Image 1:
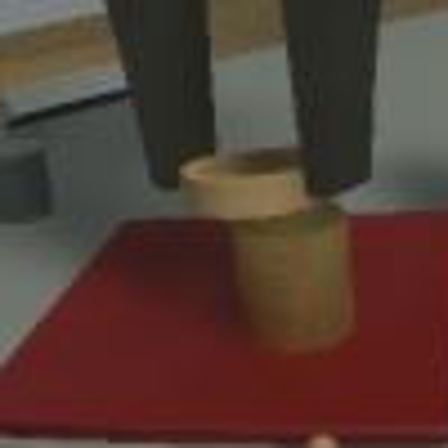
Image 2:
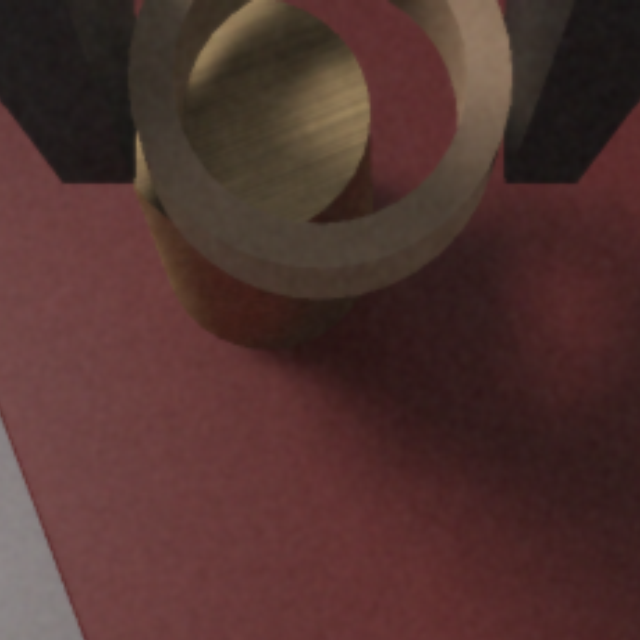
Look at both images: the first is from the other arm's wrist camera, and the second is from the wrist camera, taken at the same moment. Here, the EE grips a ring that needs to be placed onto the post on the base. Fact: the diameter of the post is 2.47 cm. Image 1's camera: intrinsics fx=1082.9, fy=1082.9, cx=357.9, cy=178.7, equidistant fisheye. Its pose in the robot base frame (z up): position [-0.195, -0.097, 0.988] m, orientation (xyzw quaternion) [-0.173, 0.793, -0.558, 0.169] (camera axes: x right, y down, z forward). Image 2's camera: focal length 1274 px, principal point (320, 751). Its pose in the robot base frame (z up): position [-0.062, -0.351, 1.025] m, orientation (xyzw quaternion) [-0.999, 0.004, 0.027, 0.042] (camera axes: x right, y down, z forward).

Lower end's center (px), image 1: (262, 198)
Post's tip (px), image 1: (287, 216)
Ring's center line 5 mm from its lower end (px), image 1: (259, 176)
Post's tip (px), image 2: (243, 117)
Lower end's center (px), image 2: (320, 121)
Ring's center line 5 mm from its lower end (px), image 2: (320, 93)
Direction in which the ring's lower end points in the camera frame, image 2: [0.00, 0.00, 1.00]
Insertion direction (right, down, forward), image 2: [0.06, 0.08, 0.99]
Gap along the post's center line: 2.5 mm
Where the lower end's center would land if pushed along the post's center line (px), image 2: (321, 135)
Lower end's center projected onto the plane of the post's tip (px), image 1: (263, 209)
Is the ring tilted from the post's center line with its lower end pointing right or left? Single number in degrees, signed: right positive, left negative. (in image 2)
-2.4
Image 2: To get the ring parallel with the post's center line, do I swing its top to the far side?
Yes
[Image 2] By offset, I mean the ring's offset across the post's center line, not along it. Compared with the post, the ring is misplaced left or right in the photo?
Right
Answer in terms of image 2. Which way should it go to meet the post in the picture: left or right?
Left
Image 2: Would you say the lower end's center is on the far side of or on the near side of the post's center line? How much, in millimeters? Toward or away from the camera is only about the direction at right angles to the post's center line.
Near side, 3.2 mm
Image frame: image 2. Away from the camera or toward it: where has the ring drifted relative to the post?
Toward it
